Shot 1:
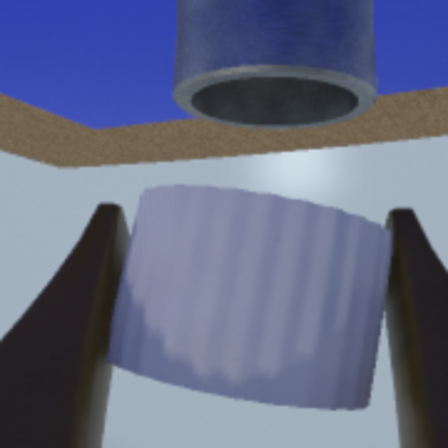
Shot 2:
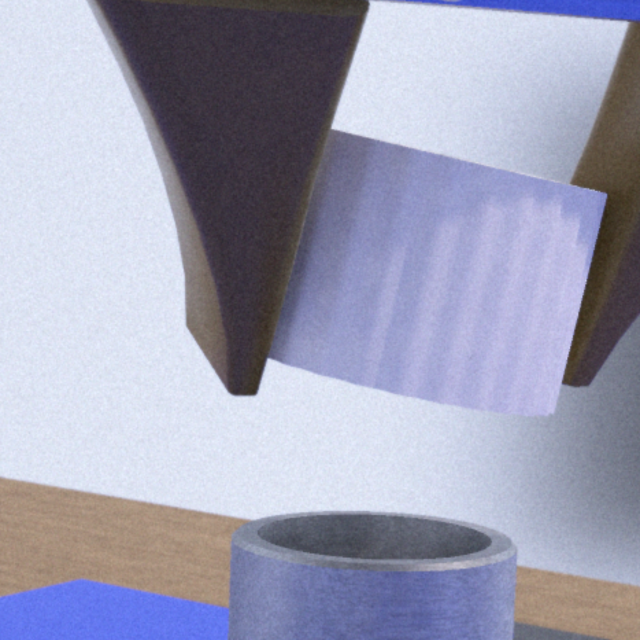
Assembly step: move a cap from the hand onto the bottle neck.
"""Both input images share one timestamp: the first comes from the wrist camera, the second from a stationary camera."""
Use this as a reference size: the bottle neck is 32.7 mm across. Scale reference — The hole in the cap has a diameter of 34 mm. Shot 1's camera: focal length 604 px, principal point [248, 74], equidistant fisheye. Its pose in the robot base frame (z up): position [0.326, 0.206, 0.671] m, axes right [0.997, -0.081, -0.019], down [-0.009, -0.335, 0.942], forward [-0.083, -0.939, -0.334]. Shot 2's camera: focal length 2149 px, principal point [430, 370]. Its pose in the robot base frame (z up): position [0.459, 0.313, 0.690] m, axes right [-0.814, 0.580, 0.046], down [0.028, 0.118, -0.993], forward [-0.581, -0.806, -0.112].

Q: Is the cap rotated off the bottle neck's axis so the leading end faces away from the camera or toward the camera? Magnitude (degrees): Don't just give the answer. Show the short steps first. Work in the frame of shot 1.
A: If it were straight, the cap would be seen about 85° from end-on
It's seen about 79° from end-on
Its tail end leans 85 - 79 = 6° toward the camera, so its leading end points away from the camera
Answer: away, 6°
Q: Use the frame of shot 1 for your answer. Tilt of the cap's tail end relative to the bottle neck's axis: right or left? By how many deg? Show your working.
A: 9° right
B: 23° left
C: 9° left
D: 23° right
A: Leading end at [265, 222]
20 mm back along its center line: [242, 350]
If it were straight, that would be at [263, 352]
The difference has a component of 21.4 px left
At about 6.74 px/mm, that's 21.4 / 6.74 = 3.2 mm
Its tail end leans asin(3.2 / 20) = 9° that way, so its leading end points right
Answer: C
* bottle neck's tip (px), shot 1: [274, 104]
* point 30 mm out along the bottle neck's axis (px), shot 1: [272, 296]
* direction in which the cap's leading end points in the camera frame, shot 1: [0.18, -0.89, 0.41]
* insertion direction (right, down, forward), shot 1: [0.02, -0.94, 0.33]
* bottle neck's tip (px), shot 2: [374, 535]
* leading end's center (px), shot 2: [386, 371]
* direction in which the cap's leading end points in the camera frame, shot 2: [-0.23, 0.97, 0.10]
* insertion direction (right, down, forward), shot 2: [-0.05, 0.99, 0.11]
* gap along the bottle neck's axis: 18.7 mm
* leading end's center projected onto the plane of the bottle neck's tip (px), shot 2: [379, 533]
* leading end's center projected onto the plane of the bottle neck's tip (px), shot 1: [267, 106]
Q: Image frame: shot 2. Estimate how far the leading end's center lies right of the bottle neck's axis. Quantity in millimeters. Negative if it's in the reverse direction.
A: 0.5
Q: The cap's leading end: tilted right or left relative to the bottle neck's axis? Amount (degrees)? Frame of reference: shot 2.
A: left, 11°
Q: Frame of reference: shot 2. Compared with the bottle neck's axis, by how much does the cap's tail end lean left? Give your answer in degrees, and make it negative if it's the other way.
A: -11
